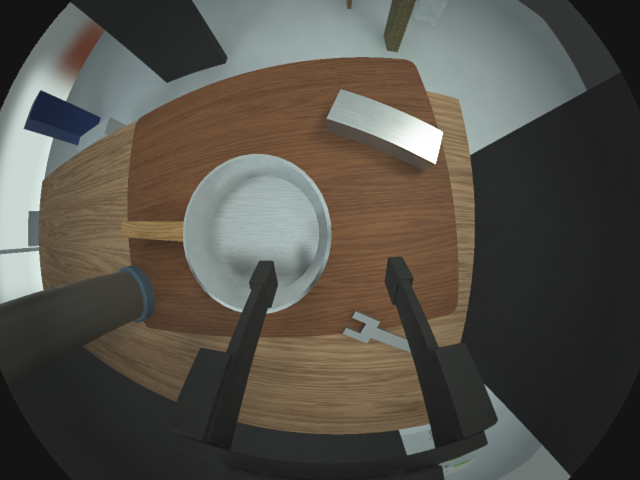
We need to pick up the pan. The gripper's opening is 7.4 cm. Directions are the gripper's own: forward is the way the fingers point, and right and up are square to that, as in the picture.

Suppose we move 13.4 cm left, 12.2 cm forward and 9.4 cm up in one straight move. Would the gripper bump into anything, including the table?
Yes

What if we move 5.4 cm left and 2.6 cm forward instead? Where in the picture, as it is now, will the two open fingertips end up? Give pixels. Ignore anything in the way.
(222, 254) and (309, 253)

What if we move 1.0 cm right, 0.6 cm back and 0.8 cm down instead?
(290, 287) and (399, 283)

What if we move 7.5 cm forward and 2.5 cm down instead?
(294, 250) and (366, 248)

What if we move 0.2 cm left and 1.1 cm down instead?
(275, 286) and (380, 283)

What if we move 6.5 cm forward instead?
(290, 232) and (369, 230)

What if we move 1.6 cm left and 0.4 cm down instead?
(255, 277) and (362, 275)

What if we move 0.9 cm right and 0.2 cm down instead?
(289, 276) and (397, 272)

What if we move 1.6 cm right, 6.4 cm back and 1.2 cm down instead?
(288, 367) and (436, 356)
